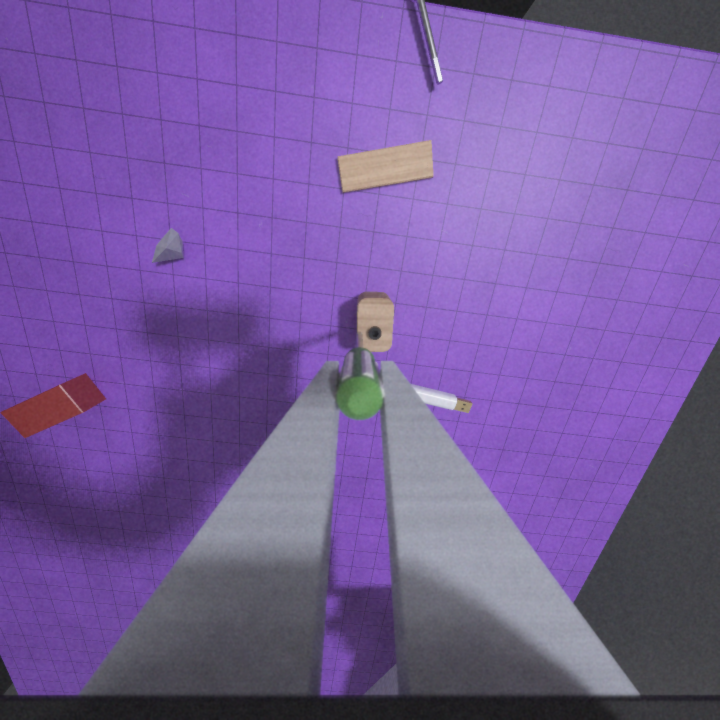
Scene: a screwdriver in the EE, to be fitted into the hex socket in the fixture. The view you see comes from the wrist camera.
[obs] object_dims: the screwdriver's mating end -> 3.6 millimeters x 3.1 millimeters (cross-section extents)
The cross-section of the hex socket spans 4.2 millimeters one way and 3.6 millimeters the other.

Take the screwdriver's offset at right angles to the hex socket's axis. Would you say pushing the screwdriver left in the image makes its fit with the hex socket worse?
Yes
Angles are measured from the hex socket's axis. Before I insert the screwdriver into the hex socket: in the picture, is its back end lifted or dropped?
Lifted
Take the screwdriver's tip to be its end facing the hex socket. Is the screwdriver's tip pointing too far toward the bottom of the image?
Yes
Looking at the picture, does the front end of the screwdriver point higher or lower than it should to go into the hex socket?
lower
